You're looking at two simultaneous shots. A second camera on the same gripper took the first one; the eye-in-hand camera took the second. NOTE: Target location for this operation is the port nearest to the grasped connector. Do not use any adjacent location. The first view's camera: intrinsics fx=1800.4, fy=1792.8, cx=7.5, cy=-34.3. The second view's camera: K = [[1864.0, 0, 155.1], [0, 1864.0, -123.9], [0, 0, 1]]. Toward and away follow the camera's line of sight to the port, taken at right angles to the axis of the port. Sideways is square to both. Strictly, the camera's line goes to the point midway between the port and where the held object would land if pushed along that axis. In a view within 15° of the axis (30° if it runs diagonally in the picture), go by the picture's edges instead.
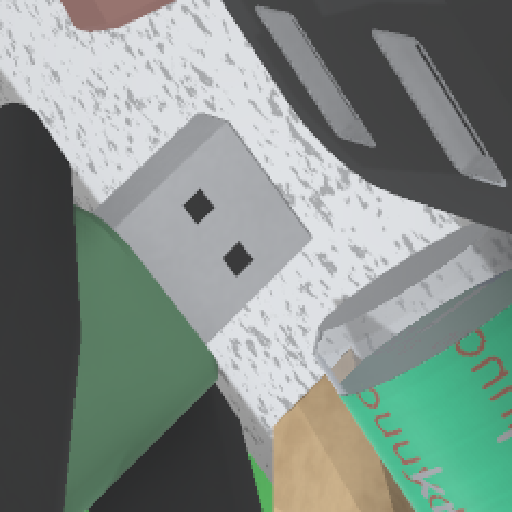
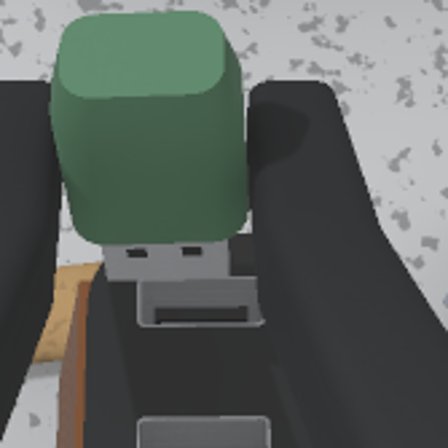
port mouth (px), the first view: (315, 76)
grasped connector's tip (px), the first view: (257, 174)
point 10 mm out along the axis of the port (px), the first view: (218, 163)
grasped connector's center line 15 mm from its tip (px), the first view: (112, 313)
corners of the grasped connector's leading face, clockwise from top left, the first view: (198, 109), (229, 119), (315, 238), (283, 225)
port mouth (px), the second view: (201, 301)
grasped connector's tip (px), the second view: (168, 259)
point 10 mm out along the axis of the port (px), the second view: (199, 254)
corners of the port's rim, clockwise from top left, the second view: (140, 280), (261, 278), (262, 322), (140, 324)
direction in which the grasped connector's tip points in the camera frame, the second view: [0.07, 0.63, 0.77]
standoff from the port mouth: 8 mm
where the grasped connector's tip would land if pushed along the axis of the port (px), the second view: (170, 295)
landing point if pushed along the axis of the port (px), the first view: (330, 107)
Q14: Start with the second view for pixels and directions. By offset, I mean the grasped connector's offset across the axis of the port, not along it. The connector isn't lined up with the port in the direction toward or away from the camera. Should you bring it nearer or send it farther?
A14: Nearer
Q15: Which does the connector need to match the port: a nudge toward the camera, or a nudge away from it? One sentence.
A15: It needs a nudge toward the camera.
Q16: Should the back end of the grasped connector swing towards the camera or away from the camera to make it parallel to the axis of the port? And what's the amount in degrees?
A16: 0°
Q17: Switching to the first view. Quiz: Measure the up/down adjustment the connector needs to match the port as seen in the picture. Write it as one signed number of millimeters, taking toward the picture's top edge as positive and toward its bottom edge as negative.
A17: +2 mm
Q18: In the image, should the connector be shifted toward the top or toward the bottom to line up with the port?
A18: Toward the top
